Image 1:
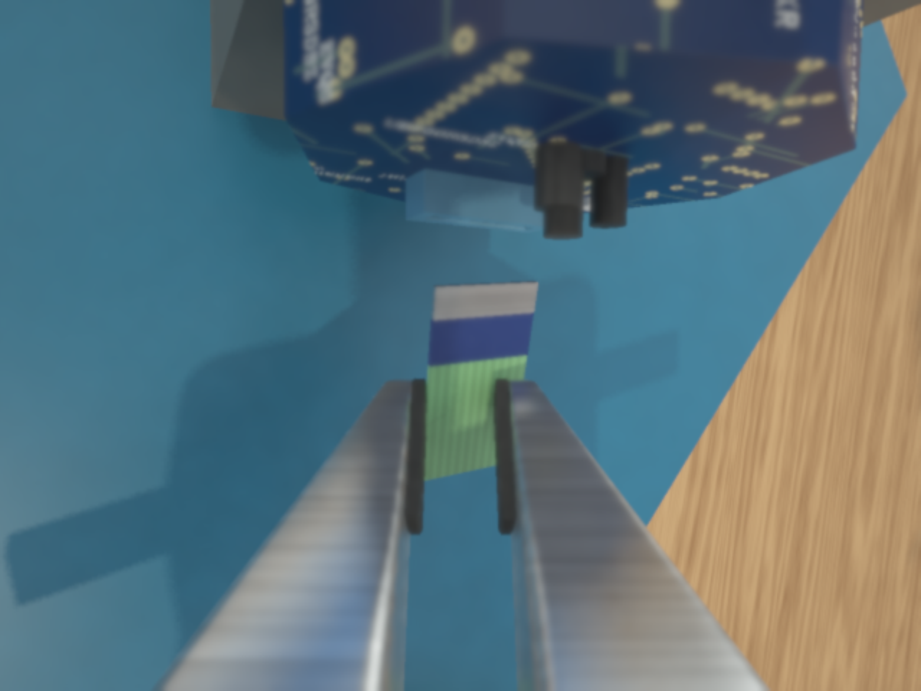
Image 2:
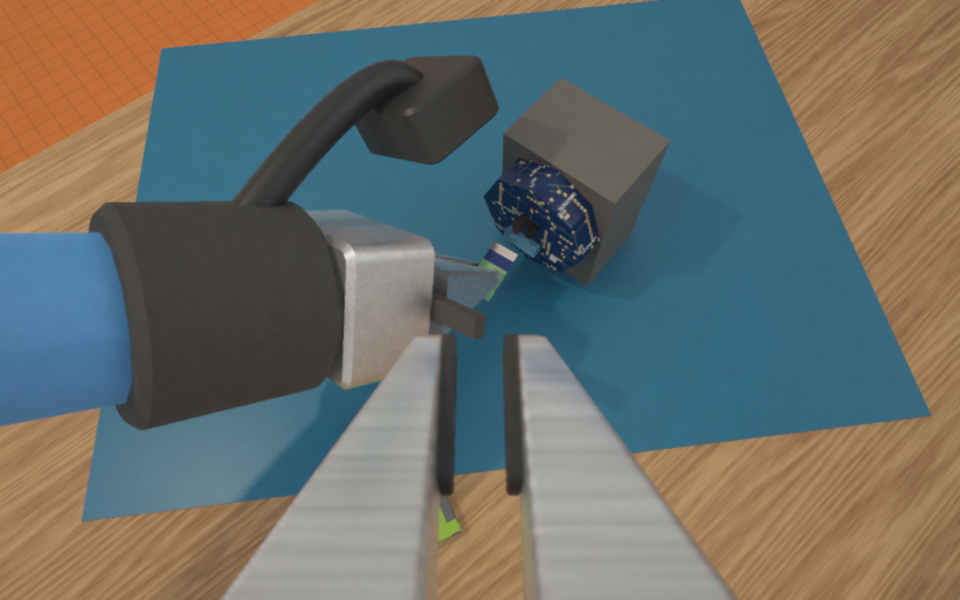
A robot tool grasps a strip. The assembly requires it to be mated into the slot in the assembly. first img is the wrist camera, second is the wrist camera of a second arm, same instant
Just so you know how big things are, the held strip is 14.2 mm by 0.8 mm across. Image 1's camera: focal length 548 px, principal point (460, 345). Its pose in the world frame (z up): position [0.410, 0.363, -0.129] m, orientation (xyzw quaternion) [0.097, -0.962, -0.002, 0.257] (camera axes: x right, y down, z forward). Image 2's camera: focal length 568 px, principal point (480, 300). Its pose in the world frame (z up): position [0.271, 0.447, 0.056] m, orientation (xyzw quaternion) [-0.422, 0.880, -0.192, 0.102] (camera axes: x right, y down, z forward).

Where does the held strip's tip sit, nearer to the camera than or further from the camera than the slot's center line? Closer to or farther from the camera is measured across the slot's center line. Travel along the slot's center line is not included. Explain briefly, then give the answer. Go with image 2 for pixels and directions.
Image 2: tip at (505, 248), slot at (518, 244)
Image 1: tip at (487, 283), slot at (481, 223)
Let g be the gap along the axis, d the offset away from image 2's camera, and s the offset to the right in image 2
s ≈ -3.5 mm
In image 2 it looks 5.6 mm out along the axis: 0.91 g + 0.42 d = 5.6
In image 1 it looks 0.9 mm across the axis (right is positive): -0.77 d + 0.64 s = 0.9
Solving: g = 8.0 mm, d = -4.1 mm
So: Nearer
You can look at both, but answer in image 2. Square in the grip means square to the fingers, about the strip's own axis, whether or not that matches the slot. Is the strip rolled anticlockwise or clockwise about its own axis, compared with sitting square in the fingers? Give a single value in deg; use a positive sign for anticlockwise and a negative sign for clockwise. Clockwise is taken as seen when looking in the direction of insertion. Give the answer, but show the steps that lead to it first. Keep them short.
Across its tip, its midline runs from (494, 241) to (517, 255)
Square in the fingers, that would run from (496, 244) to (515, 252)
So it's rolled about 26° clockwise
So: -26
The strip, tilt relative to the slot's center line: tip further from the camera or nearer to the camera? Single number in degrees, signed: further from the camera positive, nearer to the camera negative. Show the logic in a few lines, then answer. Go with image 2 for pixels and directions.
If it were straight, the strip would be seen about 66° from end-on
It's seen about 82° from end-on
Its back end leans 82 - 66 = 16° further from the camera, so its tip points nearer to the camera
So: -16
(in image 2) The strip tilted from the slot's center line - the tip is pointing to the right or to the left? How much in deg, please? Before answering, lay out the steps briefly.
Tip at (505, 248)
10 mm back along its center line: (495, 265)
If it were straight, that would be at (492, 262)
The difference has a component of 3.8 px to the right
At about 2.05 px/mm, that's 3.8 / 2.05 = 1.9 mm
Its back end leans asin(1.9 / 10) = 11° that way, so its tip points to the left
So: 11 degrees left
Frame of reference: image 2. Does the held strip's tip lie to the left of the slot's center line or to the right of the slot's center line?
Left
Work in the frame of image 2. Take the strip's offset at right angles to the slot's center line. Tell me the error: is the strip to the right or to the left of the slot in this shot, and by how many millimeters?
To the left, 3.5 millimeters
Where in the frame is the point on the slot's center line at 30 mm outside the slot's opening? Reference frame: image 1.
(478, 451)
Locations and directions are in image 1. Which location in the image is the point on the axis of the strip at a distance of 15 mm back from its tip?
(475, 394)
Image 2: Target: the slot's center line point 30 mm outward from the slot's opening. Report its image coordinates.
(480, 285)
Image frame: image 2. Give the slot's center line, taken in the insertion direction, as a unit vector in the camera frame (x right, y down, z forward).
[0.64, -0.70, 0.31]
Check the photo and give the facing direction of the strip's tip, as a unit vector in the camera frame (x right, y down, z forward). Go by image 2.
[0.53, -0.84, 0.04]
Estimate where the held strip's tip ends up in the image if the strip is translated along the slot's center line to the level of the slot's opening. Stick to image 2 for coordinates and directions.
(516, 237)
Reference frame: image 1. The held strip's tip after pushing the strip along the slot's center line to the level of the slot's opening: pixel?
(489, 216)
